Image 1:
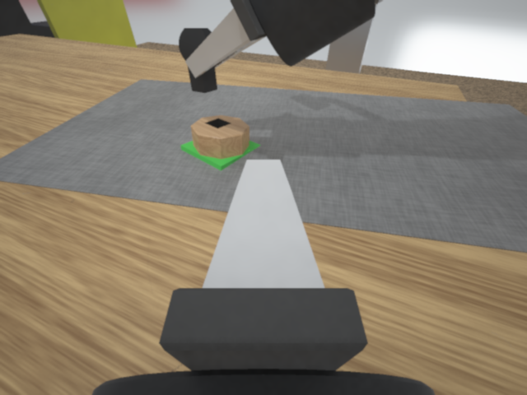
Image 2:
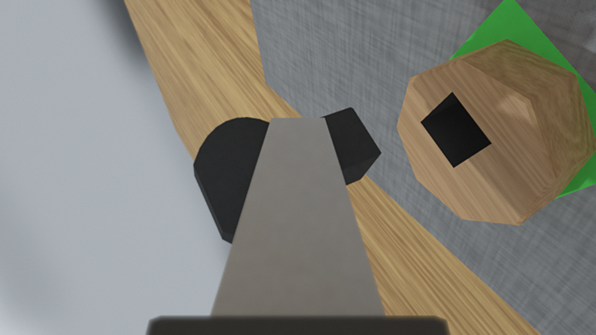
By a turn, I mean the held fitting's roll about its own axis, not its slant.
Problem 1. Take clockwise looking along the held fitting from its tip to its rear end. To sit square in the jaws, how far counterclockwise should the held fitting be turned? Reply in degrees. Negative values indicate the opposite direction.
-20.0

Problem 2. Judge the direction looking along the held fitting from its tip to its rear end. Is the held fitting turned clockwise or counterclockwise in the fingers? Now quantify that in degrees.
counterclockwise, 20.0°
